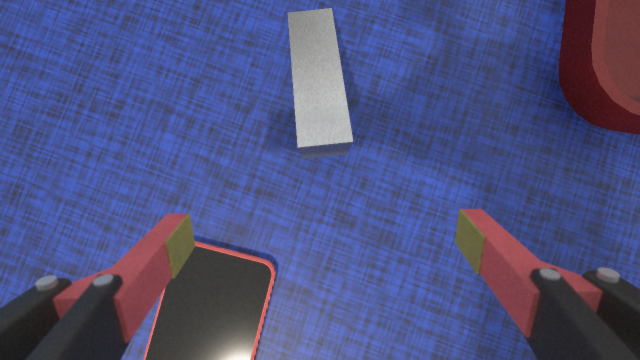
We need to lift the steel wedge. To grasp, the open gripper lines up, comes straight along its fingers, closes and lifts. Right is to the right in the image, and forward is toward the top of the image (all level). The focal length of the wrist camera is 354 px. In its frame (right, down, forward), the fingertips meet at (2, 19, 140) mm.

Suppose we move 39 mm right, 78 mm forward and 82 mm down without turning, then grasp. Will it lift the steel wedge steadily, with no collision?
No.

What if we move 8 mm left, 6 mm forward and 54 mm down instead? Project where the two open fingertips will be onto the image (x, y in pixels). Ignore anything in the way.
(215, 213) and (405, 210)

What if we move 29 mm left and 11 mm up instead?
(102, 231) and (386, 227)

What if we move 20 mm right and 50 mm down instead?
(265, 224) and (459, 221)

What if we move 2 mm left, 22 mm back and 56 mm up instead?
(91, 337) and (542, 332)
